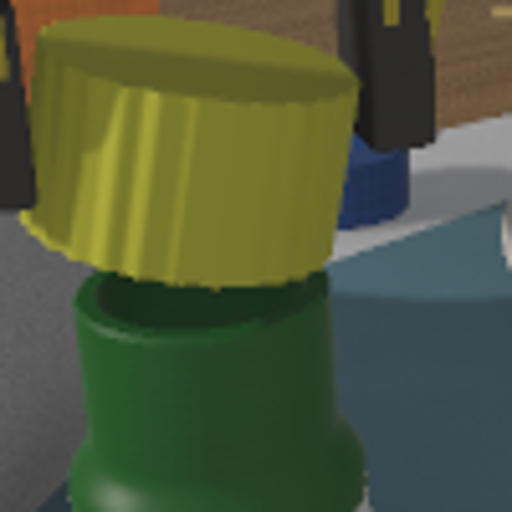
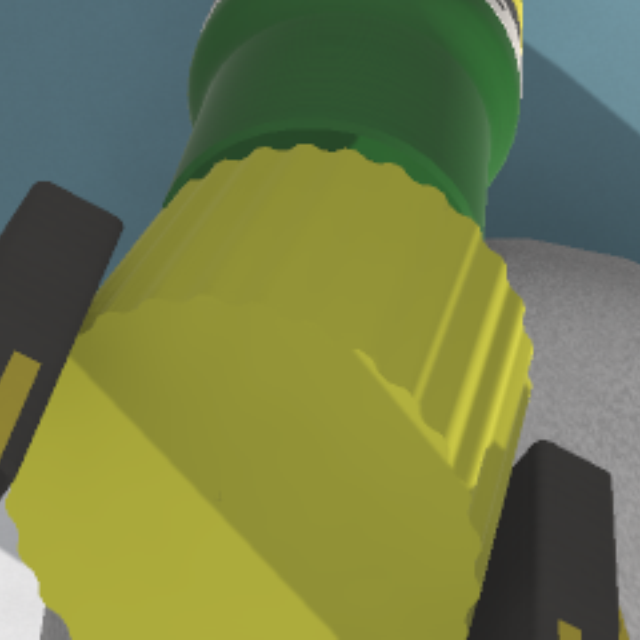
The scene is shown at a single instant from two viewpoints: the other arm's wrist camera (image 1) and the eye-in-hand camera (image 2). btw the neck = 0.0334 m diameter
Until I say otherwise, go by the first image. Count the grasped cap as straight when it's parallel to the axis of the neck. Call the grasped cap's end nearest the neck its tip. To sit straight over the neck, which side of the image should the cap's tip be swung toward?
Right
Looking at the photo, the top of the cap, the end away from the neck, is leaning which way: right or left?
right
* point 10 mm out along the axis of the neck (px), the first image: (194, 213)
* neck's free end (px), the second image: (317, 261)
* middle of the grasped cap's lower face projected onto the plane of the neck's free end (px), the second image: (341, 270)
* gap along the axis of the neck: 8.6 mm
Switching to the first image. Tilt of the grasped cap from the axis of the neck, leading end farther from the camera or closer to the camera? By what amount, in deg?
1° closer
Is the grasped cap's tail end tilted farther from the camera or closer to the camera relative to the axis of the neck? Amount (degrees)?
1° farther
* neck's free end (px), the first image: (201, 285)
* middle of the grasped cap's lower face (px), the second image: (327, 337)
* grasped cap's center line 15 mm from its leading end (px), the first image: (191, 114)
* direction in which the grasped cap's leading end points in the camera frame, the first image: [-0.14, 0.93, 0.34]
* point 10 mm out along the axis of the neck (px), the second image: (300, 339)
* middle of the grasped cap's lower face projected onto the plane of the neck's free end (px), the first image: (182, 290)
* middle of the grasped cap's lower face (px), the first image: (176, 227)
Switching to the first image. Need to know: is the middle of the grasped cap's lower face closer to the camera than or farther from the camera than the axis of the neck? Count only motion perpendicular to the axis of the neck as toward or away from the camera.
closer
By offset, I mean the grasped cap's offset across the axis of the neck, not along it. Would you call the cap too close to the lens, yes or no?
Yes
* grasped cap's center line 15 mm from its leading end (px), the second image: (269, 454)
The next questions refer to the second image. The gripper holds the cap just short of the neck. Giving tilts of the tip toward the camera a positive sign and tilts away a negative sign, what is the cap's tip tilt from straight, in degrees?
-5°
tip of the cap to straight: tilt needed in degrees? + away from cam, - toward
-5°
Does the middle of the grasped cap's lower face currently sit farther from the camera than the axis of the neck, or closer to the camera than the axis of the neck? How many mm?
0.6 mm farther
